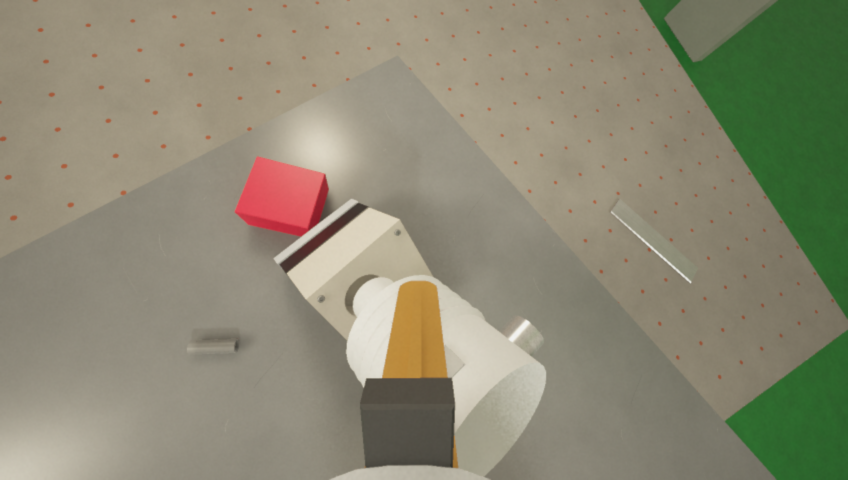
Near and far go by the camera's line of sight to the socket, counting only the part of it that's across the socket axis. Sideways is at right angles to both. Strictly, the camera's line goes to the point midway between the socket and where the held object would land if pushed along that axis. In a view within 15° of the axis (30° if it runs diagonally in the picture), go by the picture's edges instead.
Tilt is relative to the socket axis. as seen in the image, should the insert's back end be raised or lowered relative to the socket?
it should be raised.
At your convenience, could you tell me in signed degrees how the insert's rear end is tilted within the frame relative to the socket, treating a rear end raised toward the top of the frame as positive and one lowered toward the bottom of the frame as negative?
-4°
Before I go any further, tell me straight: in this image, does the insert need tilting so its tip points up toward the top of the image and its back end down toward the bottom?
No
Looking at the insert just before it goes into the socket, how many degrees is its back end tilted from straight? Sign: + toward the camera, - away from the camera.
-6°
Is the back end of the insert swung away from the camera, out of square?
Yes
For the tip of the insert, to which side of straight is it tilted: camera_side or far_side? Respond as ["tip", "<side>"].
["tip", "camera_side"]
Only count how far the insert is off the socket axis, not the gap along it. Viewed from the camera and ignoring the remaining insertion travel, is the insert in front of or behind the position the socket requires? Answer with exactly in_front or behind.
in_front
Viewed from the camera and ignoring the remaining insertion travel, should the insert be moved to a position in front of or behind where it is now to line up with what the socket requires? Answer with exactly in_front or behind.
behind
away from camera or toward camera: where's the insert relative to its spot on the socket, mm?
toward camera, 4 mm
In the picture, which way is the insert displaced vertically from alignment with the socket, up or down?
Up
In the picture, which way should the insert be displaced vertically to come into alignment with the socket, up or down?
Down
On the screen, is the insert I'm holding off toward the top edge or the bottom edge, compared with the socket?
top
